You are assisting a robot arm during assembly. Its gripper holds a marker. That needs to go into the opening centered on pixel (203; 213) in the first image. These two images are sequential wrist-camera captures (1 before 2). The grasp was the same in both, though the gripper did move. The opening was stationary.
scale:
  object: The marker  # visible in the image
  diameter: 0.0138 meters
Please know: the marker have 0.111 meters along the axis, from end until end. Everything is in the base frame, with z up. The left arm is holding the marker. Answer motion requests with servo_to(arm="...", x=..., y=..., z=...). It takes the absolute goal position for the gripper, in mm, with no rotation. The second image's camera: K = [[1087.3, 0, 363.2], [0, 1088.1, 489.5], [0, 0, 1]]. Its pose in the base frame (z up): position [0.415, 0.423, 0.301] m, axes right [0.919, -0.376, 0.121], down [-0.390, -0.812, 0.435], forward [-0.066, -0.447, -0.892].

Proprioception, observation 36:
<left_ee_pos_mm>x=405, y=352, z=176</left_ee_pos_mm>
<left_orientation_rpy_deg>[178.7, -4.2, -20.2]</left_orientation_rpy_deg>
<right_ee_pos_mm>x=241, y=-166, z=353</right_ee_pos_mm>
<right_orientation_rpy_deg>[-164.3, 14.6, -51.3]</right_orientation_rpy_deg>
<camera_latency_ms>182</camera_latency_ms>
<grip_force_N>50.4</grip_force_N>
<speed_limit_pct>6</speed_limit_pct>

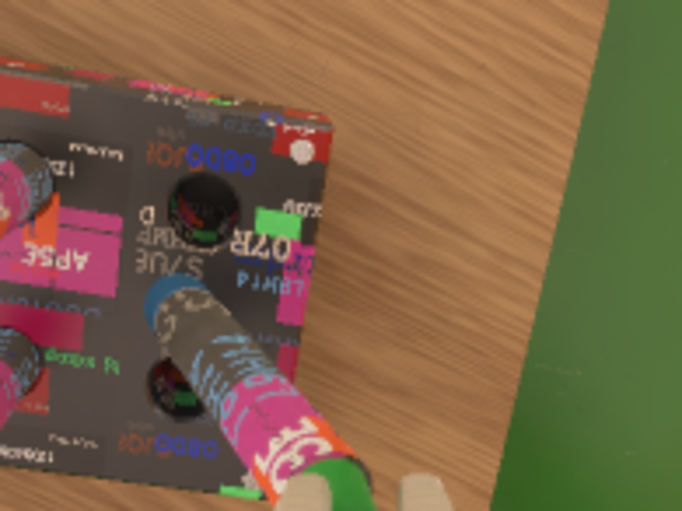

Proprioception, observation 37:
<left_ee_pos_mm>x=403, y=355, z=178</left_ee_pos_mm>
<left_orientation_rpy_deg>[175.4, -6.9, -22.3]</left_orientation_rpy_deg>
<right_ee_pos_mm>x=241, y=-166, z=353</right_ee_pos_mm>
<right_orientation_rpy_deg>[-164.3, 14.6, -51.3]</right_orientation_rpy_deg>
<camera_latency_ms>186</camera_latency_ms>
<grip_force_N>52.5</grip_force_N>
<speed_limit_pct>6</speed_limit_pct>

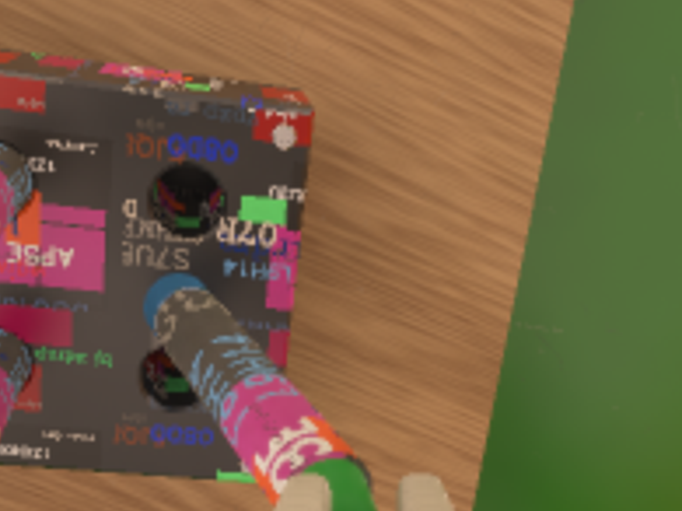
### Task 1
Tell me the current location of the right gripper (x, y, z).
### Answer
x=241, y=-166, z=353
